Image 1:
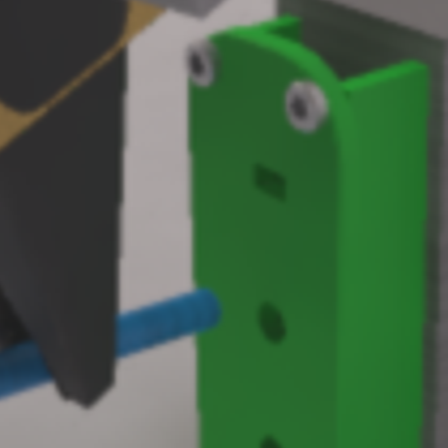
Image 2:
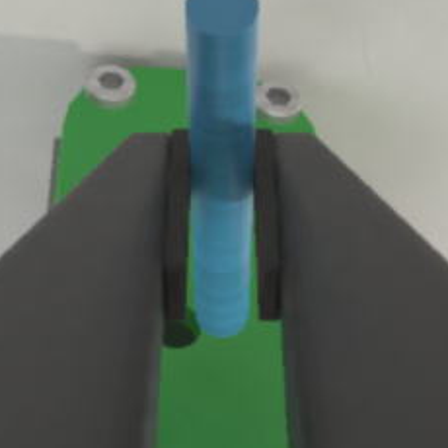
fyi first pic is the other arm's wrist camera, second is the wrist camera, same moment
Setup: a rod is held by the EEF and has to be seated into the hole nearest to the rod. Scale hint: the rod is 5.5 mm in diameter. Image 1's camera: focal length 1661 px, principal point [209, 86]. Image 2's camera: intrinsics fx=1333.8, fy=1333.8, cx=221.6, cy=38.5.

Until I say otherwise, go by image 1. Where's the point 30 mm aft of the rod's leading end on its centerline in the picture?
[34, 364]
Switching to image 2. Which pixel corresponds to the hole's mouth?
[174, 325]
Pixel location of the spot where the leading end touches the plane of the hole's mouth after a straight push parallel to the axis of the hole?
[210, 355]
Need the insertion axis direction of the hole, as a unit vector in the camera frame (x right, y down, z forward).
[-0.15, 0.71, 0.69]
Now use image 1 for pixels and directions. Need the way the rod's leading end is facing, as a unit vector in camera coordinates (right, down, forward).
[0.69, -0.13, 0.71]
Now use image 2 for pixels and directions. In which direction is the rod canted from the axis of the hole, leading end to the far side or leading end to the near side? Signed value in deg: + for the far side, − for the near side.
10
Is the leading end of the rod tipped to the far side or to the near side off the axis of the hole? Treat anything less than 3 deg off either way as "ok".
Far side
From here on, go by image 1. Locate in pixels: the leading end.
[206, 308]
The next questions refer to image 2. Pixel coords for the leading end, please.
[222, 312]
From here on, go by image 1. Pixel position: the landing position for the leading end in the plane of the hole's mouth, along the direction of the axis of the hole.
[252, 290]
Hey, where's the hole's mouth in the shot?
[271, 323]
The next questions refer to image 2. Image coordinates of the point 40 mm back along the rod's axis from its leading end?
[222, 85]
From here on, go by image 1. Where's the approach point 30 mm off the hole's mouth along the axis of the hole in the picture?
[85, 398]
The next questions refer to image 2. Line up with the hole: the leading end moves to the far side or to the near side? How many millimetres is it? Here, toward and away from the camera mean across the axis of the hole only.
Far side, 2.6 mm
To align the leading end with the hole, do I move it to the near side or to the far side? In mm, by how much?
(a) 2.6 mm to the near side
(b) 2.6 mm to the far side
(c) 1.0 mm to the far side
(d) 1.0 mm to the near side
b
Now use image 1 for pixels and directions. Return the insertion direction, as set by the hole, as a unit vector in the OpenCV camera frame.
[0.80, -0.23, 0.56]
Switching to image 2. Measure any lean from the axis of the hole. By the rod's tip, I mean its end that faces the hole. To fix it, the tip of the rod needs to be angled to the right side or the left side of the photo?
It needs to be angled to the left side.
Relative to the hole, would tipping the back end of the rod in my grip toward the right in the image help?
Yes
